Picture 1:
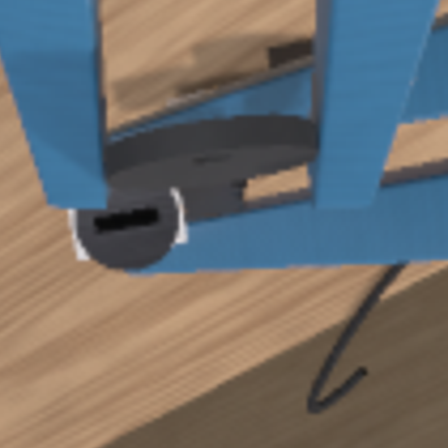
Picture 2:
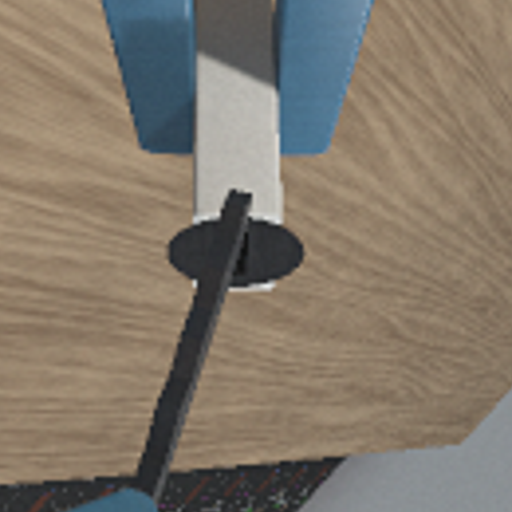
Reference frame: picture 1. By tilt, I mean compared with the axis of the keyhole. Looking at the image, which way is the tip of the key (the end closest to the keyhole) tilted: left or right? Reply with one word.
right
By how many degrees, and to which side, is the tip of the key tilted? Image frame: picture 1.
6.5° to the right
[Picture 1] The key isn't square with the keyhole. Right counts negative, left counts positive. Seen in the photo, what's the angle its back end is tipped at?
6.5°
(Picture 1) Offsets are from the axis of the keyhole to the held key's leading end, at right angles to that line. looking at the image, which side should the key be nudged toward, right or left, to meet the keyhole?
left
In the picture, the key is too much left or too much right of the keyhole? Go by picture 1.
Too much right
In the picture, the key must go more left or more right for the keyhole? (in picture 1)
More left
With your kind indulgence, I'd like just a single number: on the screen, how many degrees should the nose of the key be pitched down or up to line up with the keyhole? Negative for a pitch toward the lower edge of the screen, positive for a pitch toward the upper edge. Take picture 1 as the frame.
+15.0°
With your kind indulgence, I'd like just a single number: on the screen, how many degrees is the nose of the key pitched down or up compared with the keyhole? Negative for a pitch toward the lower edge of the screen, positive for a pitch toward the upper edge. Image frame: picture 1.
-15.0°
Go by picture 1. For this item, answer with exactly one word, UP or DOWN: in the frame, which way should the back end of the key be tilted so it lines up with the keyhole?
DOWN
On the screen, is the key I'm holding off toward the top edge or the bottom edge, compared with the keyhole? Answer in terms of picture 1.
top
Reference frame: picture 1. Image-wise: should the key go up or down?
Down
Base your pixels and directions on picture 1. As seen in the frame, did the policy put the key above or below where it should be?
Above
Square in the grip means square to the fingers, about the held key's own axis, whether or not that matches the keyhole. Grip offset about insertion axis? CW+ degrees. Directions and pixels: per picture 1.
-7.4°
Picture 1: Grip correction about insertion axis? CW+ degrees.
+7.4°
